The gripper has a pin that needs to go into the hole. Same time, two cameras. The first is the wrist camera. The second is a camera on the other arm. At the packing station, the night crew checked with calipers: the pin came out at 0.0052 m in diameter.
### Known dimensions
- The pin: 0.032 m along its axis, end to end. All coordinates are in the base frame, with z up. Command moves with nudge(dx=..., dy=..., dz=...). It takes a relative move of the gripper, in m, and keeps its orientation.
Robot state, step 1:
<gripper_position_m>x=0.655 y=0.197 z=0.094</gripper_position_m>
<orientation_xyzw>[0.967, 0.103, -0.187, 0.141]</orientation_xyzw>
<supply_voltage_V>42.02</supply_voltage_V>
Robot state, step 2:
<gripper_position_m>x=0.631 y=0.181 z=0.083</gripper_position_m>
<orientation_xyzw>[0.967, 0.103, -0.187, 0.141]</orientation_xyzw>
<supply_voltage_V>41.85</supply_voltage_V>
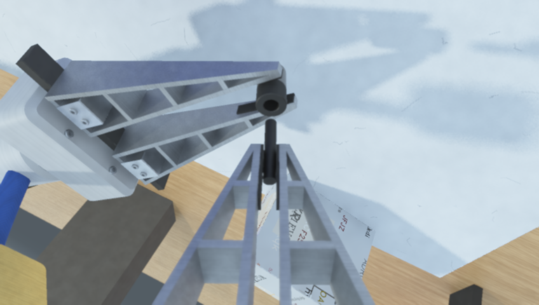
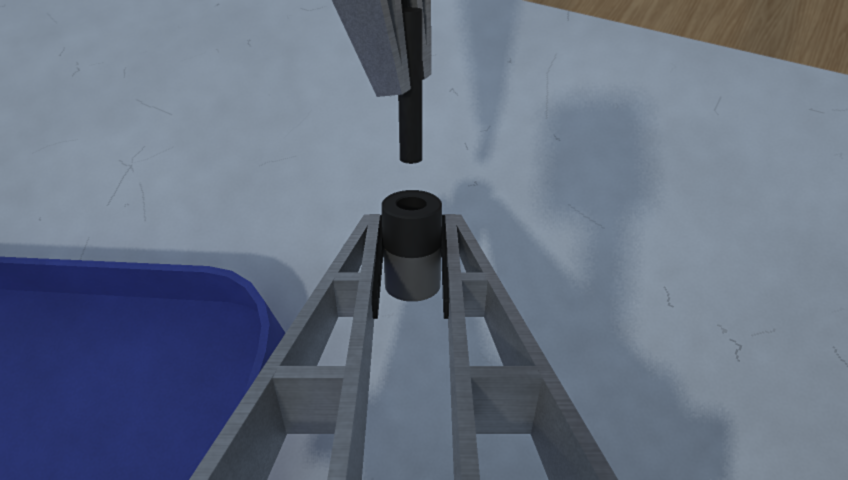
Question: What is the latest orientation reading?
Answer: [0.967, 0.103, -0.187, 0.141]
